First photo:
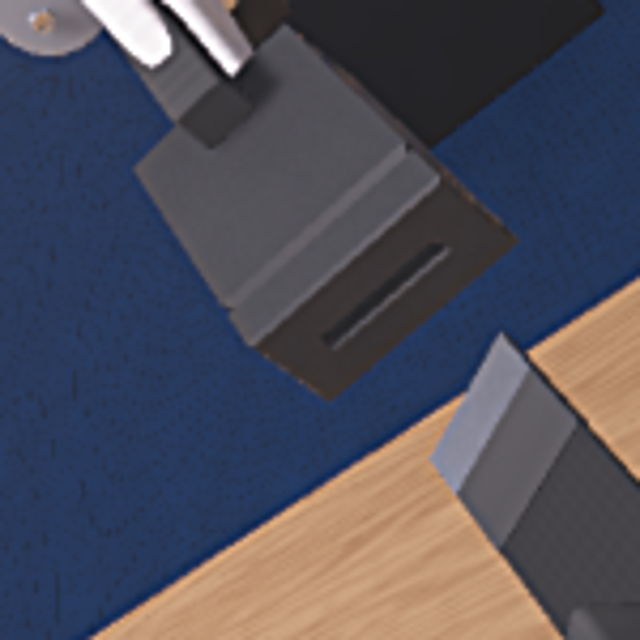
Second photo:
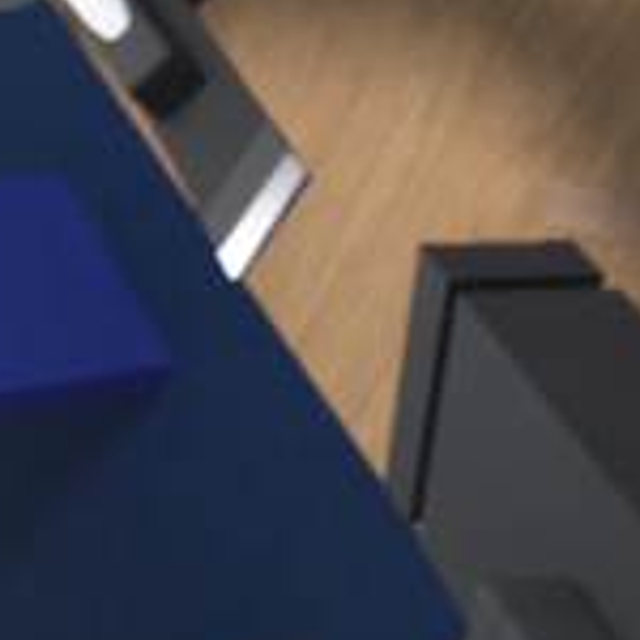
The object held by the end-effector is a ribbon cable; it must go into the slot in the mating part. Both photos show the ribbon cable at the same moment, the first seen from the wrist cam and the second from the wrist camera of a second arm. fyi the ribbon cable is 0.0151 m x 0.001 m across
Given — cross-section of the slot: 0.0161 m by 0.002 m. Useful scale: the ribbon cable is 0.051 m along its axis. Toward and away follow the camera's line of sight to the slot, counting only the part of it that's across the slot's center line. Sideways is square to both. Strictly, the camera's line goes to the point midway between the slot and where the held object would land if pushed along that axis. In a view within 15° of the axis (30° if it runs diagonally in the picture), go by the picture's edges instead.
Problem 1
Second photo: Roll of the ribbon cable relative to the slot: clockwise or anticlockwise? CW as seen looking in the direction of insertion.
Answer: anticlockwise
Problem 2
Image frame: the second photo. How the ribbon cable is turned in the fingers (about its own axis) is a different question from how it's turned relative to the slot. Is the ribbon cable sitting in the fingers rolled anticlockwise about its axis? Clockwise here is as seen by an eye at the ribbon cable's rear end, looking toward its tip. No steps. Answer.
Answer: no
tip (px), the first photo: (468, 398)
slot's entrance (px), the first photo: (383, 295)
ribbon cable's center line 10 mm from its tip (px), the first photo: (542, 489)
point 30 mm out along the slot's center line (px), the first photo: (577, 530)
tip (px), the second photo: (272, 228)
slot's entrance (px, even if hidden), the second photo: (471, 362)
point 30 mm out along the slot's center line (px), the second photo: (321, 166)
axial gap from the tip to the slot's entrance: 21.8 mm
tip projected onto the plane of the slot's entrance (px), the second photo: (372, 380)
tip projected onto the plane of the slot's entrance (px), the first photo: (341, 243)
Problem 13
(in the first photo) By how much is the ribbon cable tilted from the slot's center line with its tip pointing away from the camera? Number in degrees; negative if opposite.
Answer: -1
